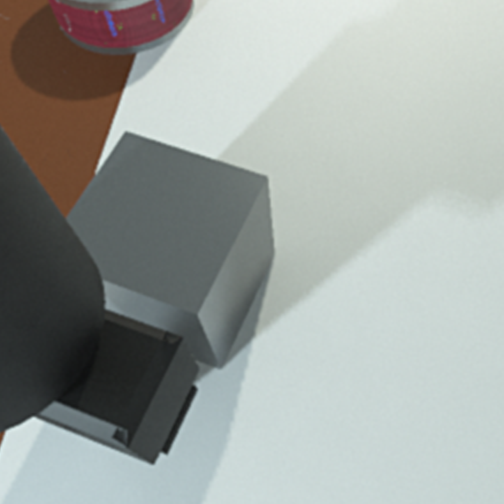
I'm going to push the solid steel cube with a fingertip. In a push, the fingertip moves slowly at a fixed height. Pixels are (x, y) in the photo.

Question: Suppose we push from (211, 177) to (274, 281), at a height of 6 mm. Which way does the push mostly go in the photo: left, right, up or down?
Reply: down

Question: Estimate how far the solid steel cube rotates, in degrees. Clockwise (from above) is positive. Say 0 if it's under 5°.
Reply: 26
